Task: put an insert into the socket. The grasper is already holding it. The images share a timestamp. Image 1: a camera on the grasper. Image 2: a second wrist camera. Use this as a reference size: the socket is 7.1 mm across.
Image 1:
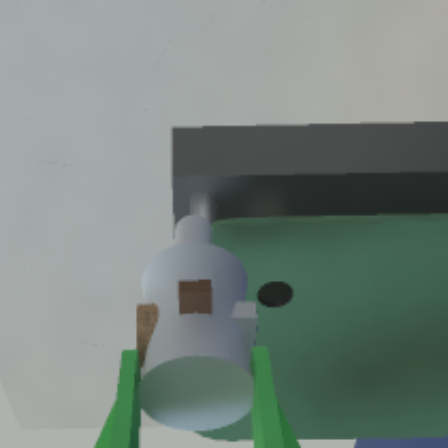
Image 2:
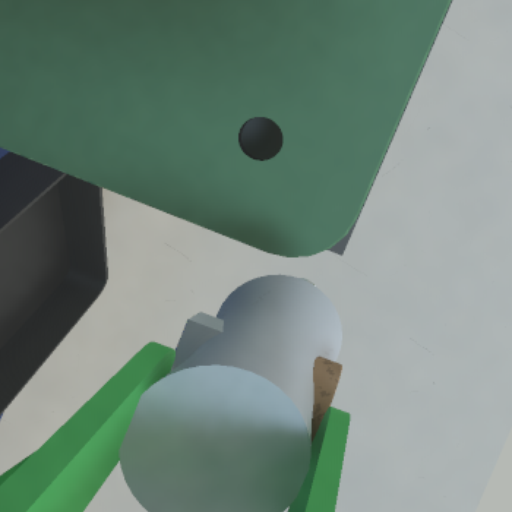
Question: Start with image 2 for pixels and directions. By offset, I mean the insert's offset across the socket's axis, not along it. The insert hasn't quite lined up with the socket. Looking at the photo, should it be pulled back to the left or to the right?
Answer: It should be pulled back to the left.
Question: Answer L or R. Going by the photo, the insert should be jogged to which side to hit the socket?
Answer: L
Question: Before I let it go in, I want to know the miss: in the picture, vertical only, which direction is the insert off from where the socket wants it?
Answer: Down
